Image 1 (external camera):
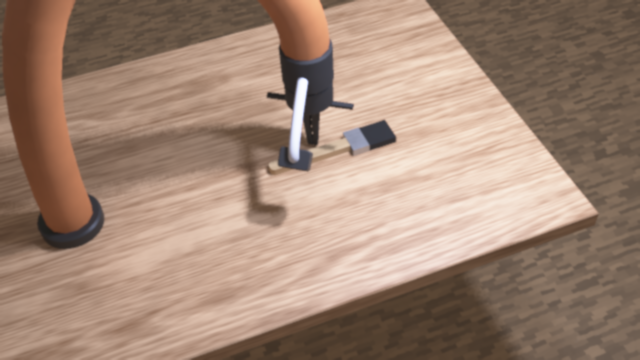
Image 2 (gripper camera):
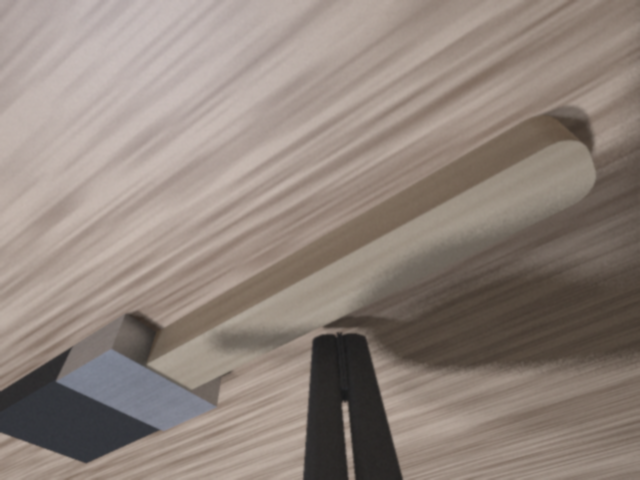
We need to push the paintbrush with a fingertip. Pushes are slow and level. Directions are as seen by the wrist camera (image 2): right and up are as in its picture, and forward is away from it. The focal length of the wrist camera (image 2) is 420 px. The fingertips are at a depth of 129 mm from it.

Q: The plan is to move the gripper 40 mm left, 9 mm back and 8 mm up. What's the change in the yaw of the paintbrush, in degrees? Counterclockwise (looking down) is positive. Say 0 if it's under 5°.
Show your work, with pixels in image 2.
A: The push goes from (338, 339) to (201, 319).
In image 2, it goes mostly left.
The center of mass is at (191, 351).
The push's line passes above the center of mass.
Pushing left, above the center of mass, turns it counterclockwise.
Answer: 17
